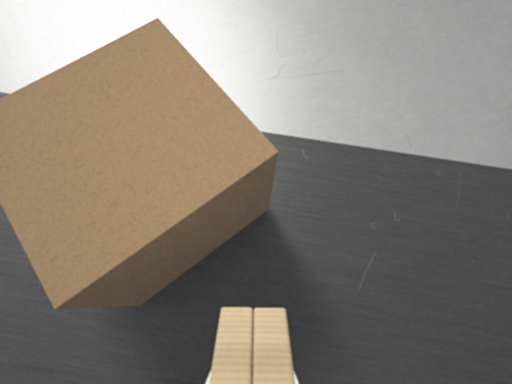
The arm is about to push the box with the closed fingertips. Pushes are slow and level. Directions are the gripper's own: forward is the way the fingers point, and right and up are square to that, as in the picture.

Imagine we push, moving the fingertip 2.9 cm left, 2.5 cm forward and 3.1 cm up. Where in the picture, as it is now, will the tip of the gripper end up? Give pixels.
(183, 207)

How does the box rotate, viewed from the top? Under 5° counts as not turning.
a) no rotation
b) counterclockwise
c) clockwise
a

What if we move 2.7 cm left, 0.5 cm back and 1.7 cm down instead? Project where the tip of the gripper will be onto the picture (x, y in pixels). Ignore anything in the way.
(177, 366)

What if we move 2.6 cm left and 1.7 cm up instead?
(176, 275)

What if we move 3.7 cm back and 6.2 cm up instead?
(255, 178)
